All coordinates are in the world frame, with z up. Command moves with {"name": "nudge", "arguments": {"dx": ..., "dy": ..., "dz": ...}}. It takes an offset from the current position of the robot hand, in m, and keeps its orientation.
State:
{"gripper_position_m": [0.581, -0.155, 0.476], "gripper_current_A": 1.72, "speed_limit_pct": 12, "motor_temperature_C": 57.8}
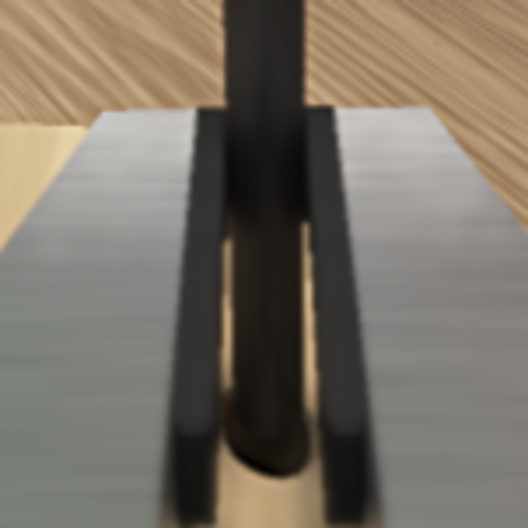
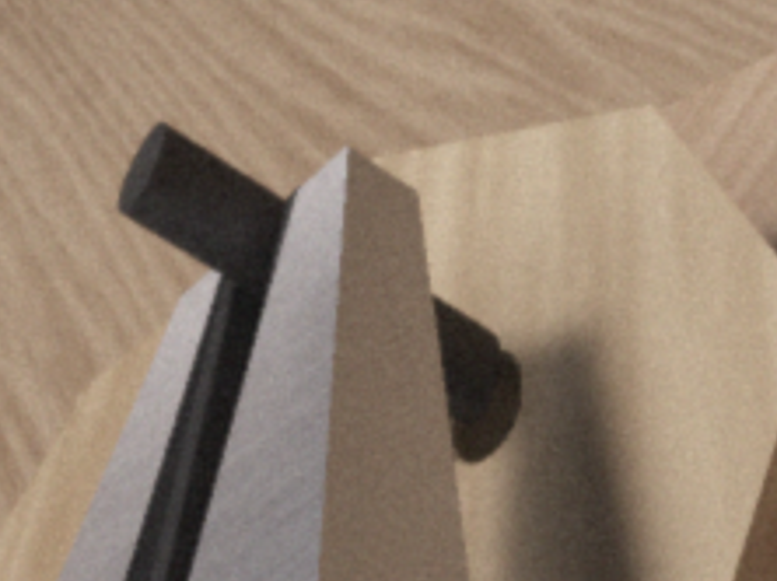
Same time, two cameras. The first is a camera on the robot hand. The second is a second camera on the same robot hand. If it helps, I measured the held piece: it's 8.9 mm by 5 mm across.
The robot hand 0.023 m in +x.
{"name": "nudge", "arguments": {"dx": 0.023, "dy": 0.000, "dz": 0.000}}
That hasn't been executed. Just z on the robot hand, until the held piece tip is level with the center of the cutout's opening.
{"name": "nudge", "arguments": {"dx": 0.000, "dy": 0.000, "dz": -0.001}}
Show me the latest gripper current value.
1.72 A
